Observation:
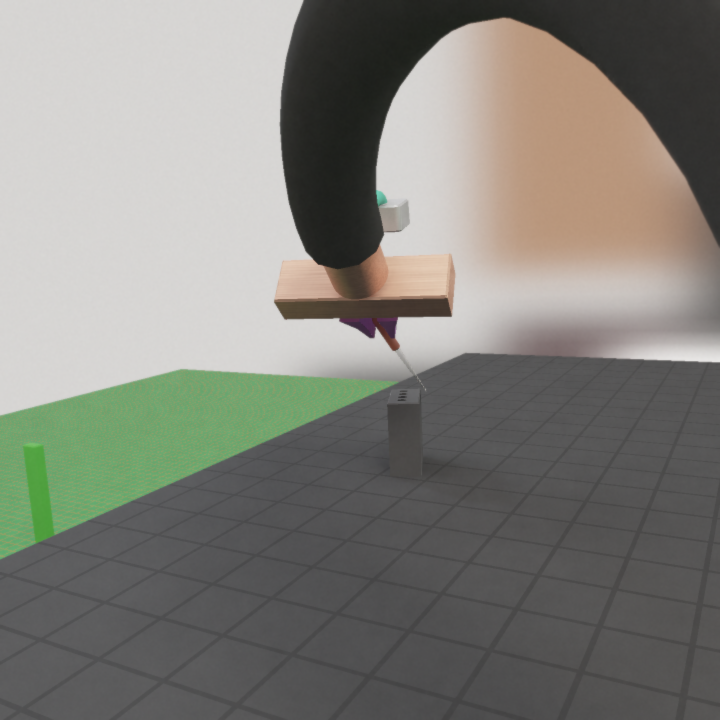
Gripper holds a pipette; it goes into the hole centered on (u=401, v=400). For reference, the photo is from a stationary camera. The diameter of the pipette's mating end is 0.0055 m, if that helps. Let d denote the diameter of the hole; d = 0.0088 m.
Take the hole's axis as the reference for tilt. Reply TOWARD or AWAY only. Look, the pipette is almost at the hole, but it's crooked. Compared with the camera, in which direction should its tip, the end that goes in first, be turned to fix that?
TOWARD
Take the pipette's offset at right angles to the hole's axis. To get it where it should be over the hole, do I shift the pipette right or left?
left
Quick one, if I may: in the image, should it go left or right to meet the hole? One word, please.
left
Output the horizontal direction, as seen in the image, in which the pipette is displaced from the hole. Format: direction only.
right
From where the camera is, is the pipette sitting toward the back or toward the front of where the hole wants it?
front
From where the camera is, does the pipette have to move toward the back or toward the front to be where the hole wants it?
back
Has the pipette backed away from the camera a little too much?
No
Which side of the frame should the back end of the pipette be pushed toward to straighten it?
Right
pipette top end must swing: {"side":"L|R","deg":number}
{"side":"R","deg":30.4}
